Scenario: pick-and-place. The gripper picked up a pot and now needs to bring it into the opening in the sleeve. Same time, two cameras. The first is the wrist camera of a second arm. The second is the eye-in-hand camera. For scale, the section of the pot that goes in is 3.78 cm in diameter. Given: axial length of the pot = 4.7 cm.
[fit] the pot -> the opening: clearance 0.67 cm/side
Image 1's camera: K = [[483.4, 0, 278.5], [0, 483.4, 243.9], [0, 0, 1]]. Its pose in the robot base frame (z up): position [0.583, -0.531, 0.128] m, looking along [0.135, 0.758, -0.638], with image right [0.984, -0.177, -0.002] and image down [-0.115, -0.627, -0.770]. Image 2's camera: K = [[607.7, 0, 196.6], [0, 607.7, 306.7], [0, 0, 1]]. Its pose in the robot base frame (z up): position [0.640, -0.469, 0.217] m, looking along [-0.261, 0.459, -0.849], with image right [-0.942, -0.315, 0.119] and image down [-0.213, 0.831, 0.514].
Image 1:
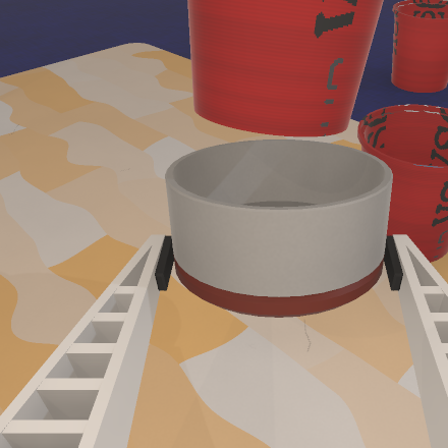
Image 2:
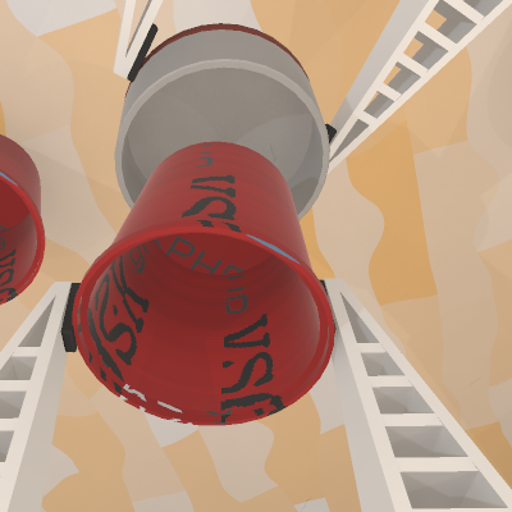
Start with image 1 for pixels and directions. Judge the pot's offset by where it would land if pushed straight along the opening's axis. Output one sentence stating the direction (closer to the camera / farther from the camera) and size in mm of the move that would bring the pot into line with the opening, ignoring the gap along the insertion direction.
Move it 6.2 mm closer to the camera.

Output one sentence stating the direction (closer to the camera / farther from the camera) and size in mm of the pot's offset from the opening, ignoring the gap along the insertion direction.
The pot is 6.2 mm farther from the camera.
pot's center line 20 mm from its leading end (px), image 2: (211, 258)

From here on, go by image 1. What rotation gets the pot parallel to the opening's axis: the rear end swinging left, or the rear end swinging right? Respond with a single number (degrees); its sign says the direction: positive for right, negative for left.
-7

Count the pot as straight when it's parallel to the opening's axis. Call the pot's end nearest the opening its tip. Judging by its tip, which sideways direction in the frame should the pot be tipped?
Right
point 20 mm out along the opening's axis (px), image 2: (225, 211)
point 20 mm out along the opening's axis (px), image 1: (278, 82)
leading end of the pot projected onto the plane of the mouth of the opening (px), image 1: (272, 160)
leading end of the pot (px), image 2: (217, 213)

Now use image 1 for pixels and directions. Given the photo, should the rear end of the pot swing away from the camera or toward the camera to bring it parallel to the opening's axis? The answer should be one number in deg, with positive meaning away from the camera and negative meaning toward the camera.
1

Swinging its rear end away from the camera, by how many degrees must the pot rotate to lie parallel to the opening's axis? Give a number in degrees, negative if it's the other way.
1
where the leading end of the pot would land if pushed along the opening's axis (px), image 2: (215, 189)
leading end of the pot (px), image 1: (271, 115)
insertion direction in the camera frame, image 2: [-0.01, -0.68, 0.74]
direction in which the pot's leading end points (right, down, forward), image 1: [-0.12, 0.88, 0.46]
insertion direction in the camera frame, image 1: [0.00, 0.89, 0.45]
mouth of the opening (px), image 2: (222, 168)
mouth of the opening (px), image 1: (278, 167)

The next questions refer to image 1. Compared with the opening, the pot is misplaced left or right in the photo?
Left

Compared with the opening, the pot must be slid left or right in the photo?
Right

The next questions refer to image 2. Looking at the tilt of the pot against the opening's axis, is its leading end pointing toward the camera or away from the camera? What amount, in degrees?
4° away

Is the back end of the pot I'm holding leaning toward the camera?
Yes.
